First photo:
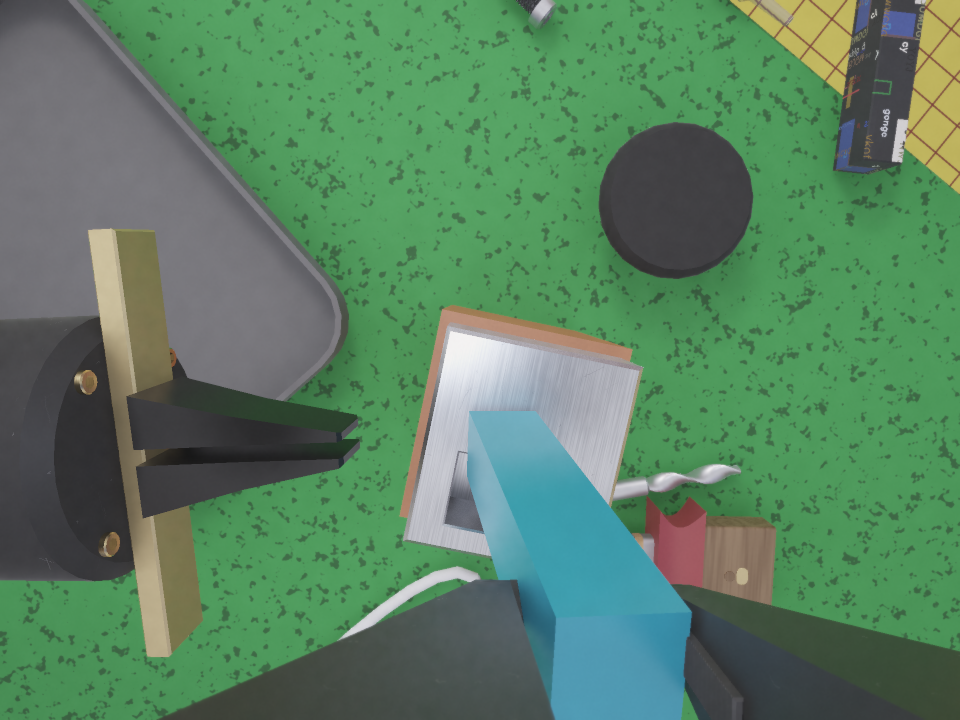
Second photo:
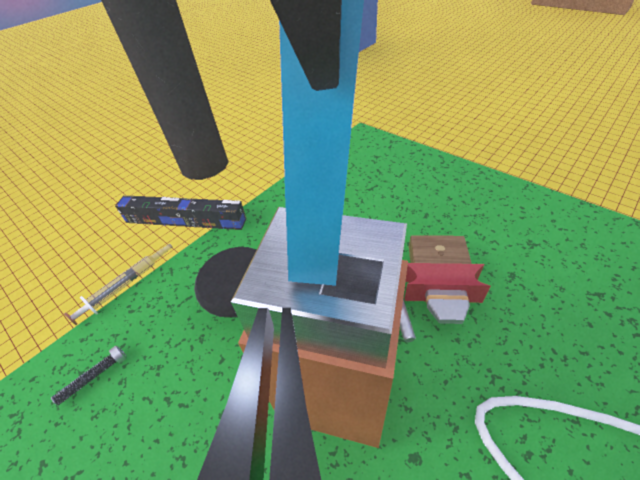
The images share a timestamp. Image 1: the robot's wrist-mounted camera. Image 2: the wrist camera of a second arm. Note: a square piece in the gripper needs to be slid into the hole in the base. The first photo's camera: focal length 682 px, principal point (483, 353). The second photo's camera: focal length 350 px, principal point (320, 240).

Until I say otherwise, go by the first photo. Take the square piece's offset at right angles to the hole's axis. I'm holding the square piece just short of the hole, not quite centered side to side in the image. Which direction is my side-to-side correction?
Leftward.
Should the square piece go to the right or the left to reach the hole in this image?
The left
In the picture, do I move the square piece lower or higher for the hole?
Move it lower in the picture.
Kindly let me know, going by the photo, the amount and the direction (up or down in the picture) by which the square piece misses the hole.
Up, 13.9 mm
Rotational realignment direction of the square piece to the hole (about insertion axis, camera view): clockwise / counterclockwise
clockwise
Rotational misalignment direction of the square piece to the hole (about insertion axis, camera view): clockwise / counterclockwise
counterclockwise
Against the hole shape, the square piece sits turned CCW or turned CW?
CCW
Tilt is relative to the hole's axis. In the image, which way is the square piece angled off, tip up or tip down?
Tip up
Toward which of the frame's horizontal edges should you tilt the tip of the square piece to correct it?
Toward the bottom edge
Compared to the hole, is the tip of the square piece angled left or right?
Left.
